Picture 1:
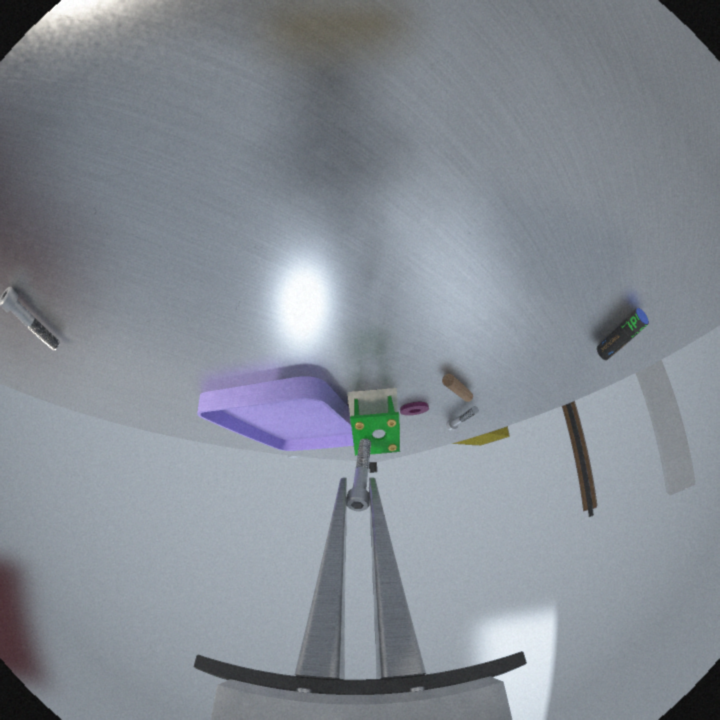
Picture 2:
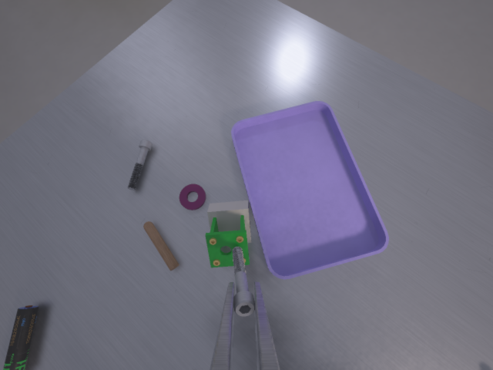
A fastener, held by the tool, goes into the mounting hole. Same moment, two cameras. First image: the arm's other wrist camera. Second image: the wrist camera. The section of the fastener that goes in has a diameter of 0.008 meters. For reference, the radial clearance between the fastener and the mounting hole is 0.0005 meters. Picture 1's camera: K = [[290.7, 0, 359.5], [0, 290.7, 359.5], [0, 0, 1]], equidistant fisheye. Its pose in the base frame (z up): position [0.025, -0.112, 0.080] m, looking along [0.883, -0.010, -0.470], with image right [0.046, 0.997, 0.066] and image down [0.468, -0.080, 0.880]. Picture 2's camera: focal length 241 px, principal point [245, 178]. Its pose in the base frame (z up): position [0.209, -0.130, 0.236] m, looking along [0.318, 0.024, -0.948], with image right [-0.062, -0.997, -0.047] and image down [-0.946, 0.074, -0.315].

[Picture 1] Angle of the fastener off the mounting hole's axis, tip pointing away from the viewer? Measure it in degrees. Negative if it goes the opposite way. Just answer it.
0
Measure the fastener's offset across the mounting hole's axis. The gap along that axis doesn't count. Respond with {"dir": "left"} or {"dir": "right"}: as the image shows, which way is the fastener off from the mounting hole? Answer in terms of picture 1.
{"dir": "left"}
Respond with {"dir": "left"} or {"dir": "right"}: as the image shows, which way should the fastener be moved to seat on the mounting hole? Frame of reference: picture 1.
{"dir": "right"}
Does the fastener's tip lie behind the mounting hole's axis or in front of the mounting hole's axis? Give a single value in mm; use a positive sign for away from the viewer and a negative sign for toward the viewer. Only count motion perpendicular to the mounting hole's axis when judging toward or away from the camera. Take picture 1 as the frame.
+2.5
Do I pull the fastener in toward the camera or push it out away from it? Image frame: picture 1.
Pull it in toward the camera, 2.5 mm.
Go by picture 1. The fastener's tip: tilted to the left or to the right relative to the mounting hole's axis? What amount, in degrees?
Right, 6 degrees
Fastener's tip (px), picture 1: [365, 442]
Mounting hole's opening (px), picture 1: [379, 435]
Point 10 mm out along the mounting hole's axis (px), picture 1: [380, 444]
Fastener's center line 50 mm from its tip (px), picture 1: [358, 500]
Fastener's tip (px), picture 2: [237, 250]
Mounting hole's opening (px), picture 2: [225, 251]
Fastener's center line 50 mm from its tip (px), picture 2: [244, 304]
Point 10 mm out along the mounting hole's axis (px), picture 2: [224, 259]
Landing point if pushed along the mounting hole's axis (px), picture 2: [237, 247]
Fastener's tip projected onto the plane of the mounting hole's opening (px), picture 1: [365, 439]
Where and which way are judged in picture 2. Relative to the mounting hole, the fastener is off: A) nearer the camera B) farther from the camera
A
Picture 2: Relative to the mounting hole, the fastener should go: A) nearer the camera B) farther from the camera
B
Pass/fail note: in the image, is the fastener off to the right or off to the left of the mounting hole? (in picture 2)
Off to the right
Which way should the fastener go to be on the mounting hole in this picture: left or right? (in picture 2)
left
